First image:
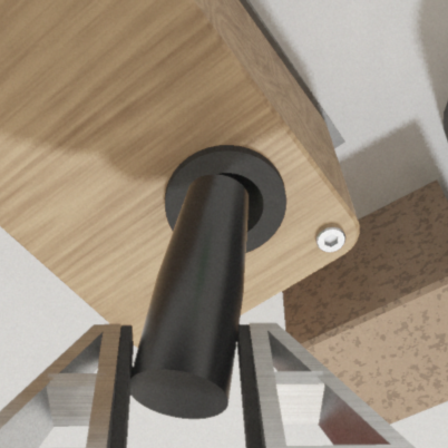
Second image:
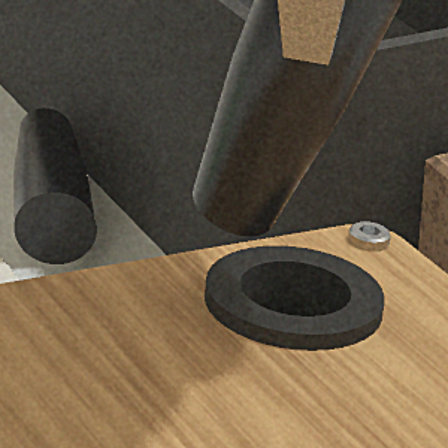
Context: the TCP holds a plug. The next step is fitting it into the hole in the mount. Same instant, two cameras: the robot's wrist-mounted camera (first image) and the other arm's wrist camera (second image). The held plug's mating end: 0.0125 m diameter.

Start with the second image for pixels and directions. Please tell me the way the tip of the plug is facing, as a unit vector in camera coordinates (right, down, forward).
[-0.43, 0.58, 0.70]

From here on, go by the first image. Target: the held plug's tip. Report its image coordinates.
[218, 196]

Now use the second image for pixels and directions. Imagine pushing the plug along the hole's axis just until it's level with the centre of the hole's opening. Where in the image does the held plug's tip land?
[226, 284]

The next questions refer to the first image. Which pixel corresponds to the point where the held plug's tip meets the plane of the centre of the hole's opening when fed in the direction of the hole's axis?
[215, 165]

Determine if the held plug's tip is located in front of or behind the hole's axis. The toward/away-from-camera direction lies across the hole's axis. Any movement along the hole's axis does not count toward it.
In front

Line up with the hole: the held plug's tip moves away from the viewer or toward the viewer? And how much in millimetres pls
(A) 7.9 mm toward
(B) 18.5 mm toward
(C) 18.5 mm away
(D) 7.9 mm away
D

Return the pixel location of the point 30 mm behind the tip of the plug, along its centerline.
[184, 364]

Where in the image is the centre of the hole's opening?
[225, 206]

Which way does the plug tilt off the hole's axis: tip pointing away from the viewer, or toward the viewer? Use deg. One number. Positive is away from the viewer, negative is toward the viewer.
-16

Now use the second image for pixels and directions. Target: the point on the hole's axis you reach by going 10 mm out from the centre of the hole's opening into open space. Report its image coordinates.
[305, 208]

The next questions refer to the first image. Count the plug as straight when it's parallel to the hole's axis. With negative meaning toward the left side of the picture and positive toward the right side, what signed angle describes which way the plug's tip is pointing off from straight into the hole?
+12°

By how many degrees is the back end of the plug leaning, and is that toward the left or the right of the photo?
12°, toward the left.

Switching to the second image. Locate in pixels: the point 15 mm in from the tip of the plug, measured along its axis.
[282, 98]

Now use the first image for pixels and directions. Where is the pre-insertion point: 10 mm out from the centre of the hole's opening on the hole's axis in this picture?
[228, 239]

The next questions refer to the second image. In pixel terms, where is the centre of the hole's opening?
[296, 288]

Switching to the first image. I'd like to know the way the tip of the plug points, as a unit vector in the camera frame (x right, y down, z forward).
[0.16, -0.84, 0.52]

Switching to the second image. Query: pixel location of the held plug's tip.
[233, 206]

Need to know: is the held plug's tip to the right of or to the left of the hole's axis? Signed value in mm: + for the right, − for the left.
-7.9

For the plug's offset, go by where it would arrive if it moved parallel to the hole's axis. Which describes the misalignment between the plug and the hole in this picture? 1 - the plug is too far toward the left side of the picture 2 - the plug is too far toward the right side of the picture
1
